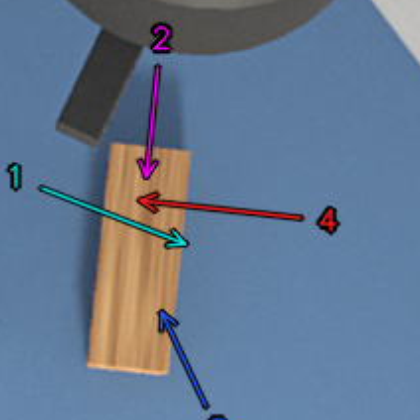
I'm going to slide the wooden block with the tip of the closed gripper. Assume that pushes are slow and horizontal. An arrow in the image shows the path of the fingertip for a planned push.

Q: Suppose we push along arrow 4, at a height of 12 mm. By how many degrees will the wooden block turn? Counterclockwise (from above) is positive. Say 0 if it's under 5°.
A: 27

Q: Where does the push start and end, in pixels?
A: From (301, 218) to (140, 200)
